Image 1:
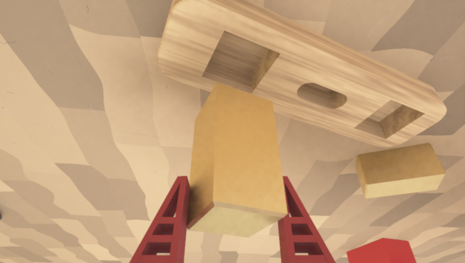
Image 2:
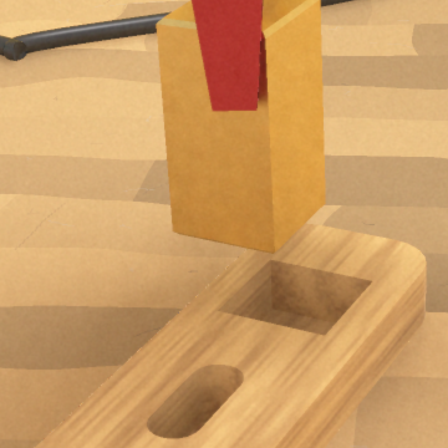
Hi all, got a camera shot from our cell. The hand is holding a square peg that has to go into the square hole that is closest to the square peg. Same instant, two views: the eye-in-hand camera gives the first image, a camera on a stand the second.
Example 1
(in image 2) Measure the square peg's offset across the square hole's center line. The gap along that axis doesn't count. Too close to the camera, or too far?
Too far.

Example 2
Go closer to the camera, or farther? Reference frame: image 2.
Closer.

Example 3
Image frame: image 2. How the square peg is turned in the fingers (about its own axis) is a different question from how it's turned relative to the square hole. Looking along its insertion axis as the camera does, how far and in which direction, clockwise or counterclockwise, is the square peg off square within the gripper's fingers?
It's 26° clockwise off square in the fingers.

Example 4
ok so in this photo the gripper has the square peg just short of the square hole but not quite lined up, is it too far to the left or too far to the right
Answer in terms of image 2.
too far to the left

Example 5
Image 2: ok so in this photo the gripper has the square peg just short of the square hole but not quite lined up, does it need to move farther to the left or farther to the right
farther to the right
